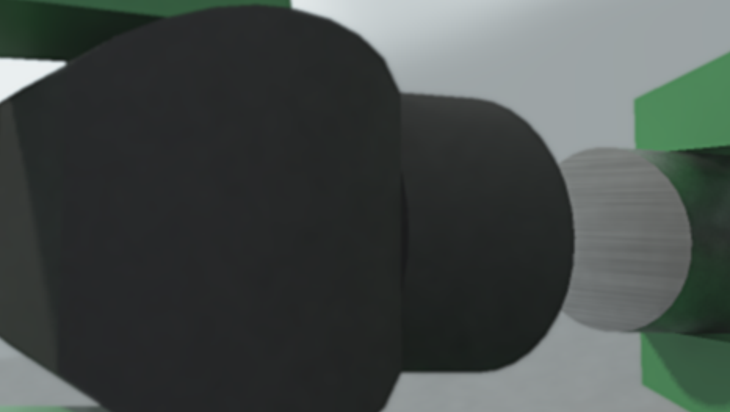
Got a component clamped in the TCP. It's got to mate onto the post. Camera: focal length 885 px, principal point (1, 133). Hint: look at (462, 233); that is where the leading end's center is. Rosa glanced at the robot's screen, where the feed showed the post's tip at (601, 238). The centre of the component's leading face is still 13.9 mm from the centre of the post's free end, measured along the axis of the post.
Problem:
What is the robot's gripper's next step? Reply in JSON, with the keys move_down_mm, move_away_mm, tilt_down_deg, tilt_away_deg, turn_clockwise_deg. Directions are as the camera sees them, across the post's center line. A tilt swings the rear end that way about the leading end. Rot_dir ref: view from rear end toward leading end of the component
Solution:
{"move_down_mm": 0.0, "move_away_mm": 0.0, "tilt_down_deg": 0, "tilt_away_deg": 0, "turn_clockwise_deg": 0}
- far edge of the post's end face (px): (527, 235)
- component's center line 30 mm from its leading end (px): (119, 219)
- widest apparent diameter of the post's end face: 186 px
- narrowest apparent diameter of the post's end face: 161 px
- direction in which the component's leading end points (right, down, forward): [0.97, 0.06, 0.22]
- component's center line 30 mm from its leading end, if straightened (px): (119, 219)
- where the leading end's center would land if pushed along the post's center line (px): (601, 238)
